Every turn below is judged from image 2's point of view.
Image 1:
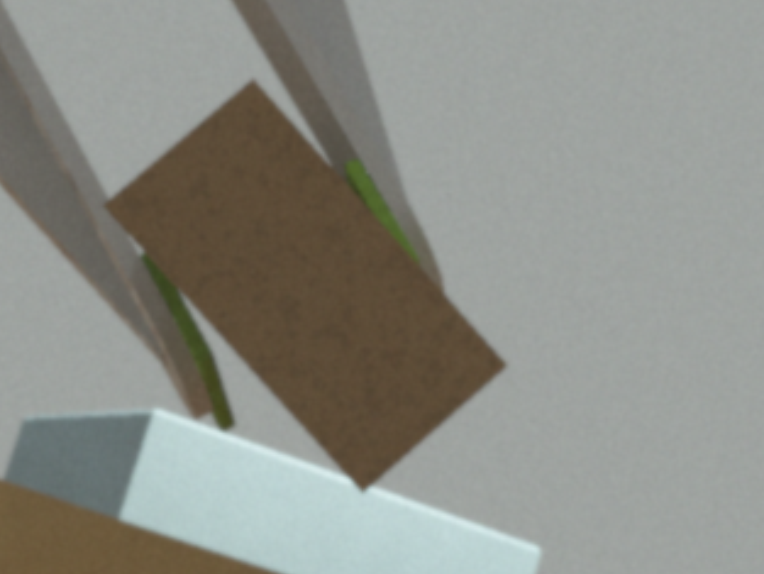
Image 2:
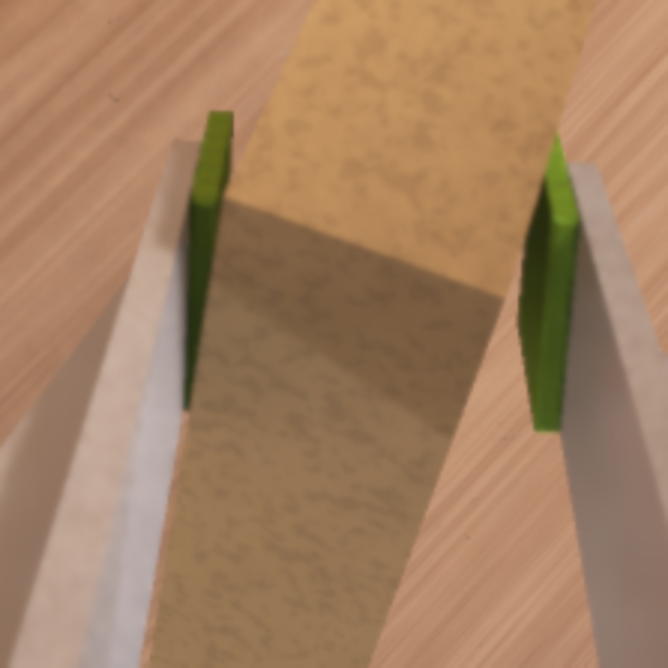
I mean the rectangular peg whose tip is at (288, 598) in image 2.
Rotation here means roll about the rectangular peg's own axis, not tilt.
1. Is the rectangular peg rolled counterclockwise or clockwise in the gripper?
clockwise
